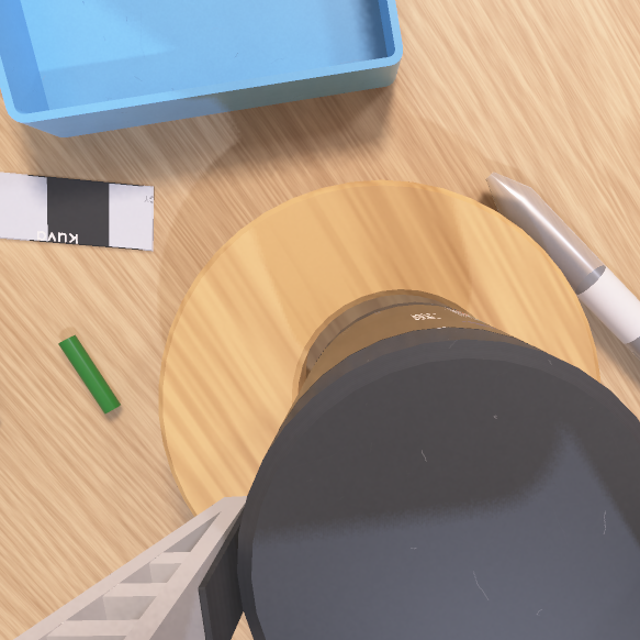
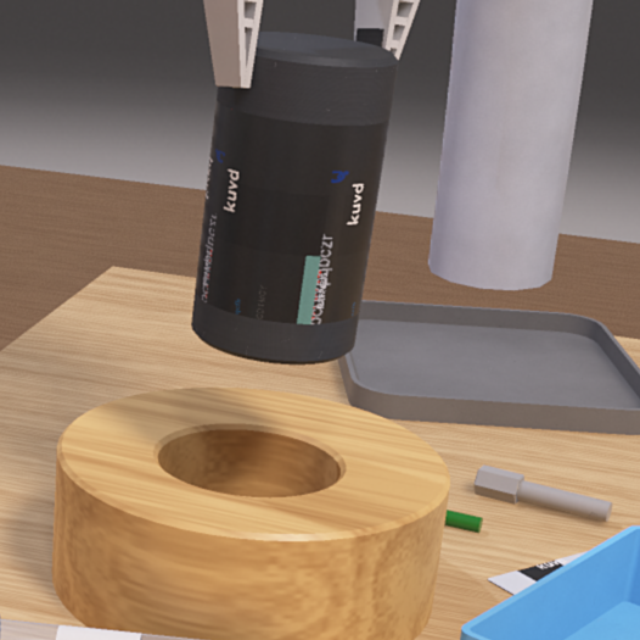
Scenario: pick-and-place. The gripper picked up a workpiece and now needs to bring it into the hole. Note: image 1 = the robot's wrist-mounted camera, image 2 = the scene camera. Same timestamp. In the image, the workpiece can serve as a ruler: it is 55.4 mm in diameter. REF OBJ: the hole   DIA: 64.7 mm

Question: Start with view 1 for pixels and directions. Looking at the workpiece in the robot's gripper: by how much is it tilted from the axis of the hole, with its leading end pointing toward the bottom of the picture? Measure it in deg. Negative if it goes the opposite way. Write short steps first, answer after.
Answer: Leading end at (415, 413)
50 mm back along its center line: (432, 465)
If it were straight, that would be at (439, 473)
The difference has a component of 7.5 px toward the top of the picture
At about 5.21 px/mm, that's 7.5 / 5.21 = 1.4 mm
Its tail end leans asin(1.4 / 50) = 2° that way, so its leading end points toward the bottom of the picture
So: +2
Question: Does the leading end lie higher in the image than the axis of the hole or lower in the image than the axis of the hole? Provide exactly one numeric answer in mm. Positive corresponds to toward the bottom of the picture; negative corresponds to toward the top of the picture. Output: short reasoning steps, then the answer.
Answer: Leading end at (415, 413), hole at (401, 399)
Gap along the axis ≈ 45.9 mm
Pushed straight in, it lands at (402, 380)
Its miss has a component of 18.7 px toward the top of the picture
Scale that way ≈ 3.15 px/mm
Offset = 18.7 / 3.15 = 5.9 mm
So: -5.9
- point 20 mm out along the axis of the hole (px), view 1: (406, 413)
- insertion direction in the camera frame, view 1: [-0.11, -0.20, 0.97]
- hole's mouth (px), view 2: (249, 458)
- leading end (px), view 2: (271, 338)
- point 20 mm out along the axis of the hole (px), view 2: (254, 405)
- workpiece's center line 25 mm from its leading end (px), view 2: (281, 267)
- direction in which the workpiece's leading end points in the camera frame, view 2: [-0.09, 0.92, 0.39]
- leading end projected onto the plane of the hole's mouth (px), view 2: (260, 464)
